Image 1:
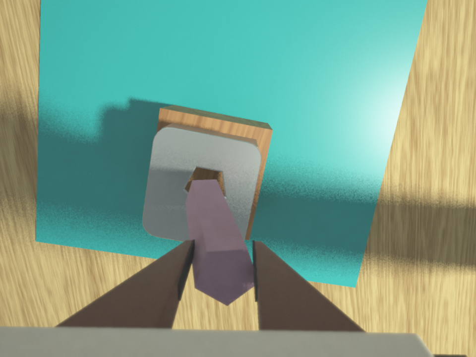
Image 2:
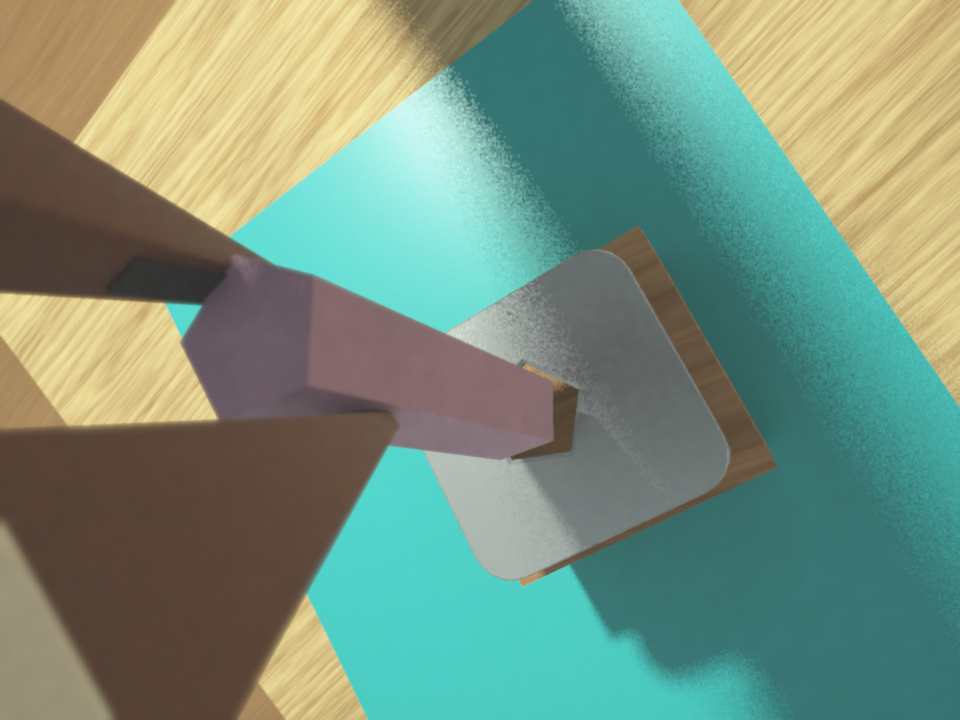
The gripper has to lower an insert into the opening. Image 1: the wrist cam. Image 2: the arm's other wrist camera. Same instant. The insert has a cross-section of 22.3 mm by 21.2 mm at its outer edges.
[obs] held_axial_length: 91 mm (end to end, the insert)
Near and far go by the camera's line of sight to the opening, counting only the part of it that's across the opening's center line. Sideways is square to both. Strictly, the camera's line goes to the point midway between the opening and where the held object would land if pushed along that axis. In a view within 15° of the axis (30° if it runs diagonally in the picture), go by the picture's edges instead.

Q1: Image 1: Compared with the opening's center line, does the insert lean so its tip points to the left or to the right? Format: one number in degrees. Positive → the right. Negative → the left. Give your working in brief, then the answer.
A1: Tip at (204, 195)
50 mm back along its center line: (214, 229)
If it were straight, that would be at (193, 227)
The difference has a component of 20.3 px to the right
At about 2.24 px/mm, that's 20.3 / 2.24 = 9.1 mm
Its rear end leans asin(9.1 / 50) = 10° that way, so its tip points to the left
Final answer: -10
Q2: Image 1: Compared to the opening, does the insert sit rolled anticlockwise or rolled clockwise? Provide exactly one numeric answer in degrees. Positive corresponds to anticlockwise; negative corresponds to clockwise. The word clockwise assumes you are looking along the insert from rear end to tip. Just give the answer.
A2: 10
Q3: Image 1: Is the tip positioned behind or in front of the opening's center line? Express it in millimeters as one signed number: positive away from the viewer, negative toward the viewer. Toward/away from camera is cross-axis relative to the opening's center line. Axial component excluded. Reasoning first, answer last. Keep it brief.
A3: Image 1: tip at (204, 195), opening at (205, 186)
Image 2: tip at (514, 412), opening at (532, 414)
Let g be the gap along the axis, d the offset away from image 1's camera, and s the offset to the right in image 1
s ≈ 1.4 mm
In image 1 it looks 5.0 mm out along the axis: 0.28 g + 0.96 d - 0.01 s = 5.0
In image 2 it looks 4.0 mm out along the axis: 0.26 g - 0.96 d + 0.08 s = 4.0
Solving: g = 16.5 mm, d = 0.4 mm
Final answer: 0.4
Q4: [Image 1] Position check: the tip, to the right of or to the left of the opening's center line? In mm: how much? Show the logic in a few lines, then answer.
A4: Tip at (204, 195), opening at (205, 186)
Gap along the axis ≈ 16.7 mm
Pushed straight in, it lands at (207, 188)
Its miss has a component of 2.2 px to the right
Scale that way ≈ 1.62 px/mm
Offset = 2.2 / 1.62 = 1.4 mm
Final answer: Right, 1.4 mm
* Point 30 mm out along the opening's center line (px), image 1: (200, 201)
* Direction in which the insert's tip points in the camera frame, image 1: [-0.17, -0.26, 0.95]
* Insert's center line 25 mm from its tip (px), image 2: (470, 399)
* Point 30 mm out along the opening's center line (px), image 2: (497, 422)
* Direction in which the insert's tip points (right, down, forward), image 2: [0.41, 0.17, 0.90]
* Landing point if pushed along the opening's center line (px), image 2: (532, 408)
